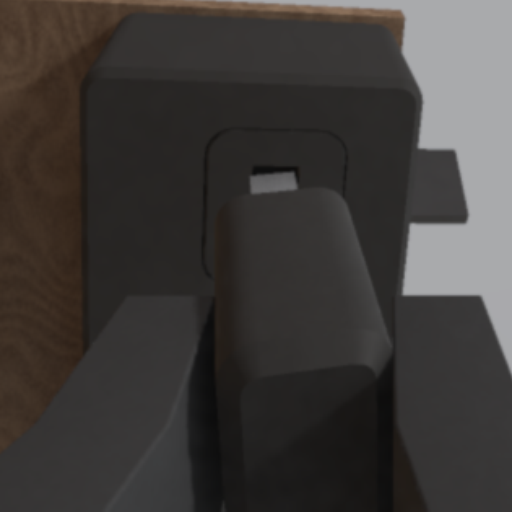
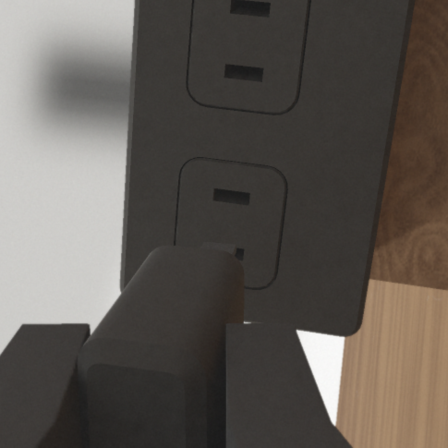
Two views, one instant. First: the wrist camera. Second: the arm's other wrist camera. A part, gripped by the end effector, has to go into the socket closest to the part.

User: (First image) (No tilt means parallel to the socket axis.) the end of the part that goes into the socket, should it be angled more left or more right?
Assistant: right
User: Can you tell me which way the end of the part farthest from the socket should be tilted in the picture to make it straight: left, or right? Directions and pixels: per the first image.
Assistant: Left
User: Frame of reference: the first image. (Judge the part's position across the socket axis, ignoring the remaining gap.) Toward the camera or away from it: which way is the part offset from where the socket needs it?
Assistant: Toward
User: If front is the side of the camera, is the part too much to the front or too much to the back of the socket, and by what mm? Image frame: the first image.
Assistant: Too much to the front, 5.5 mm.
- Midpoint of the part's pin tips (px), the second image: (220, 276)
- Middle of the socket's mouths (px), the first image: (273, 209)
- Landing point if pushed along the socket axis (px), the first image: (273, 179)
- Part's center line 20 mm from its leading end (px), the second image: (195, 333)
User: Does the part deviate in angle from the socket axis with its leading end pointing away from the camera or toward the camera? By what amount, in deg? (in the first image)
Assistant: 1° toward
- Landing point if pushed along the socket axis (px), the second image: (228, 248)
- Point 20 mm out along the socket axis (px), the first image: (274, 279)
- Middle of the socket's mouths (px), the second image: (228, 224)
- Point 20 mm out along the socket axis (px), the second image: (214, 270)
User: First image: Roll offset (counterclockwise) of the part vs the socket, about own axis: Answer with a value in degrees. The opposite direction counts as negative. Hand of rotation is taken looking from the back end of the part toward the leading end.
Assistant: 5
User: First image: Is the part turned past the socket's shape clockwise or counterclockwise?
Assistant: counterclockwise
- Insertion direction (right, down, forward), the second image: [0.14, -0.24, 0.96]
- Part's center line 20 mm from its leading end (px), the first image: (285, 298)
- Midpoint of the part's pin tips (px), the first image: (273, 216)
